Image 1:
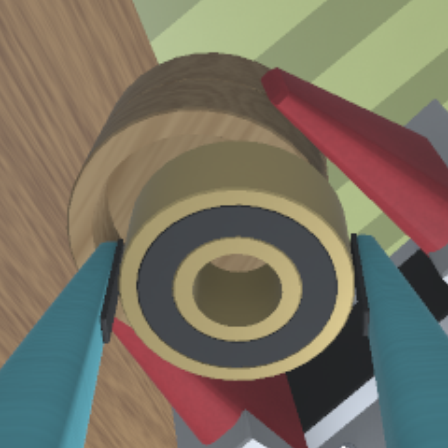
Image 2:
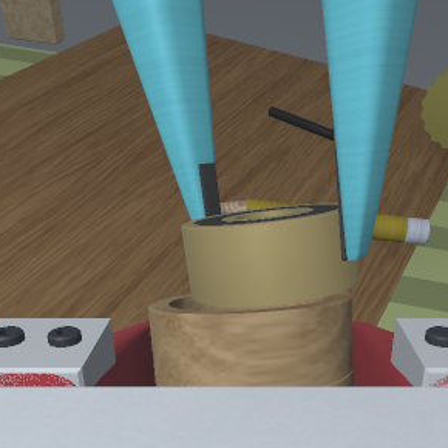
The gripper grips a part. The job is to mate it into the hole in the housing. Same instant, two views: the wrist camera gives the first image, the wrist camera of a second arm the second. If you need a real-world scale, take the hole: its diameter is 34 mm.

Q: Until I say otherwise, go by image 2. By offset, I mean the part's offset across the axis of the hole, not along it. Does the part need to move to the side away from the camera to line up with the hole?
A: Yes
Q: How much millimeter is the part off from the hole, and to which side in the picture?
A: 5.2 mm to the right
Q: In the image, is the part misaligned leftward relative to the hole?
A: No
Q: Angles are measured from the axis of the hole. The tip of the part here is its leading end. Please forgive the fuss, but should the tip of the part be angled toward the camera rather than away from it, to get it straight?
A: Yes
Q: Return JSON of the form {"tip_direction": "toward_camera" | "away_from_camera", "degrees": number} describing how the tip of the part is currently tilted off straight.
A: {"tip_direction": "away_from_camera", "degrees": 6}
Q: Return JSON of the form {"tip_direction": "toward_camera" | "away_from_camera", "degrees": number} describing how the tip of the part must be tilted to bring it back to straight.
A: {"tip_direction": "toward_camera", "degrees": 6}
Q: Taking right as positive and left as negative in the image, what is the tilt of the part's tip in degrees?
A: 3°
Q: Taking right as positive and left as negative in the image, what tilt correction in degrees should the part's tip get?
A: -3°
